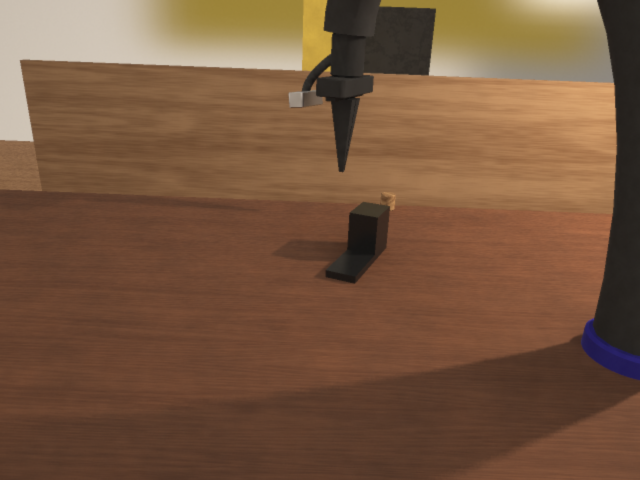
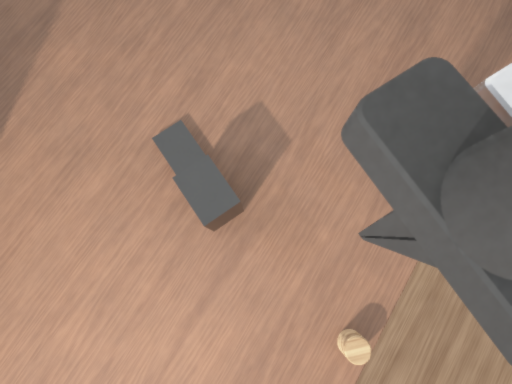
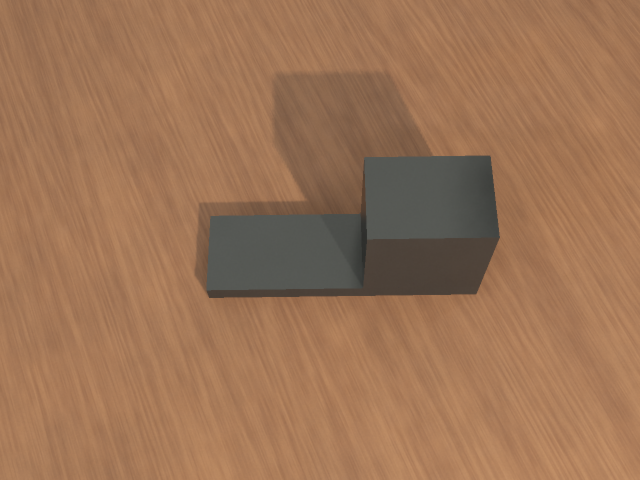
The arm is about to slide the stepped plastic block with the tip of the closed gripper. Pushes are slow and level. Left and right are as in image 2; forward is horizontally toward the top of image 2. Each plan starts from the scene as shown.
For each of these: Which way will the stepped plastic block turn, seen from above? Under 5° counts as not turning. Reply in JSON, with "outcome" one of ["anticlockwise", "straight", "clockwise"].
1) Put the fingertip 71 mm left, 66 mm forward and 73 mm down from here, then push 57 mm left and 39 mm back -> {"outcome": "clockwise"}
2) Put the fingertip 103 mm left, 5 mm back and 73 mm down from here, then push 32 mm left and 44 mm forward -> {"outcome": "straight"}
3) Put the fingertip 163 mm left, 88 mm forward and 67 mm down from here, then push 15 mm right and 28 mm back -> {"outcome": "straight"}
